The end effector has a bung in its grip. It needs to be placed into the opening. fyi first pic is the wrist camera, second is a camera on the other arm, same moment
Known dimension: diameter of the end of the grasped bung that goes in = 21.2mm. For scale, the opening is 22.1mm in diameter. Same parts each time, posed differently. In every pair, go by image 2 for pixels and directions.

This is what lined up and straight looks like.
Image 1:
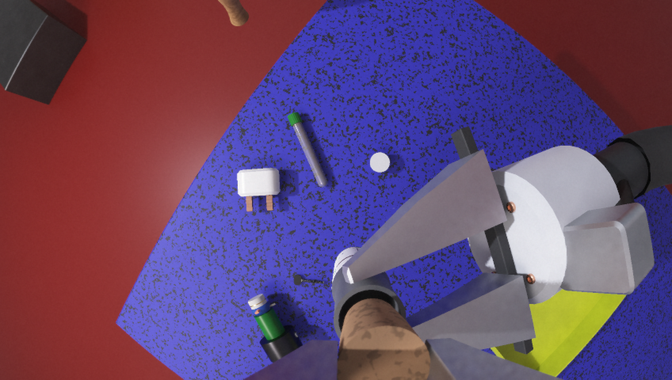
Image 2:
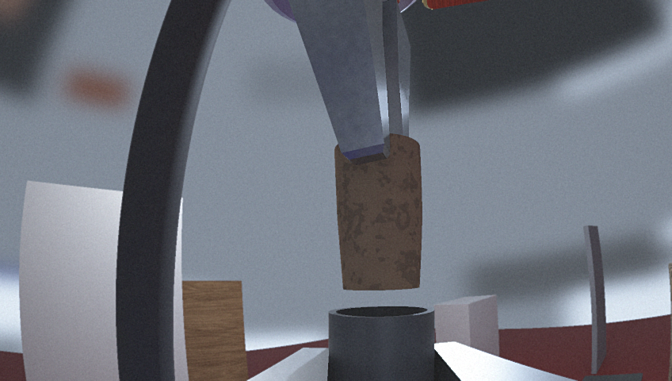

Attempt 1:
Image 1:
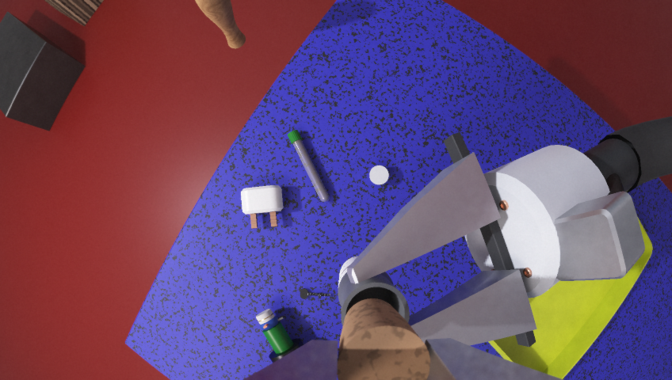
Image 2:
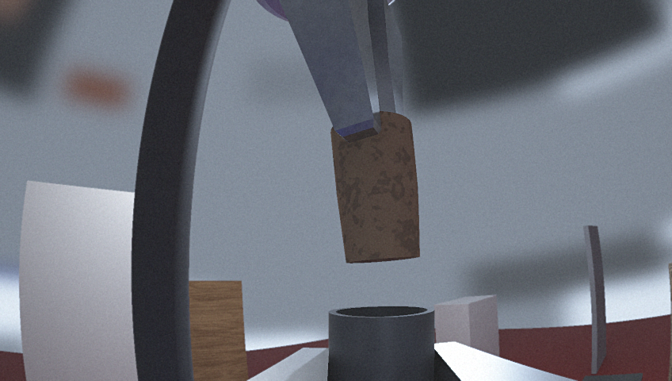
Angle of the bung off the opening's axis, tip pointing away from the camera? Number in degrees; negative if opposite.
-0.3
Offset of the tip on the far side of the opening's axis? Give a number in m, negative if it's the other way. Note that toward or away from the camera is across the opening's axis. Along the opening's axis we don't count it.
0.002
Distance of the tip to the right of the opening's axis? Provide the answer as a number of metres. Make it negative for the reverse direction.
0.001
